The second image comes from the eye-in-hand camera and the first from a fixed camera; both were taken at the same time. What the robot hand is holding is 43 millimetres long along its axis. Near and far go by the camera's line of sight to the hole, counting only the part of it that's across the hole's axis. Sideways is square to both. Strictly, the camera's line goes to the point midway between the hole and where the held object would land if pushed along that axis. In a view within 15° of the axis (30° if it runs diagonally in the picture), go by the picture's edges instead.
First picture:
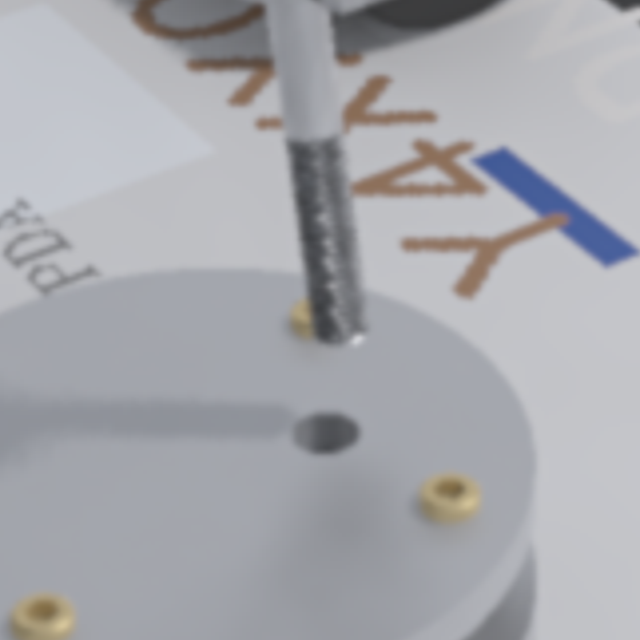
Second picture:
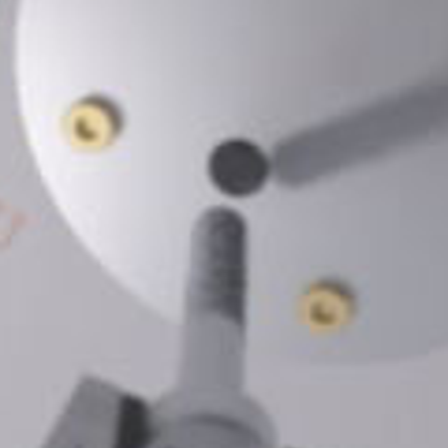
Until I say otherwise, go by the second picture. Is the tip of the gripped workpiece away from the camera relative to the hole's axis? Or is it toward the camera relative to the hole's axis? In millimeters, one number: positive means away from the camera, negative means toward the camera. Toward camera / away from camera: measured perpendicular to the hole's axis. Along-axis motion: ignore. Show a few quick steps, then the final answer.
The second picture: leading end at (220, 230), hole at (238, 168)
The first picture: leading end at (341, 334), hole at (325, 433)
Let g be the gap along the axis, d the offset away from the second picture's camera, and s the offset to the right in the second picture
s ≈ 1.2 mm
In the second picture it looks 6.6 mm out along the axis: 0.35 g + 0.94 d - 0.01 s = 6.6
In the first picture it looks 9.8 mm out along the axis: 0.79 g + 0.34 d + 0.51 s = 9.8
Solving: g = 10.2 mm, d = 3.2 mm
Answer: 3.2
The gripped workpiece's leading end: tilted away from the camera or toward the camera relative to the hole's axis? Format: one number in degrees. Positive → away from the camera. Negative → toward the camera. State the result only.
-1
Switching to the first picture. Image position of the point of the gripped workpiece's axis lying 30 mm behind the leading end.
(304, 61)
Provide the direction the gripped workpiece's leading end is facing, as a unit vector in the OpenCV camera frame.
[0.10, 0.90, 0.42]
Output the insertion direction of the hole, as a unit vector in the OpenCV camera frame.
[0.01, 0.84, 0.54]
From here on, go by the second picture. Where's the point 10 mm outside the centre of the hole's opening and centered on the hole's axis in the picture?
(222, 198)
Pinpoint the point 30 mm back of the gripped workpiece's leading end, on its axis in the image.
(210, 385)
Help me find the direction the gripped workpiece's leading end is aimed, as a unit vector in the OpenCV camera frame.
[0.01, -0.35, 0.94]
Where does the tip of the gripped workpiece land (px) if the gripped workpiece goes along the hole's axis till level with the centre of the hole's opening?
(235, 197)
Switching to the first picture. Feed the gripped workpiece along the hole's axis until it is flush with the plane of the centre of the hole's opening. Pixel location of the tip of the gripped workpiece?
(345, 415)
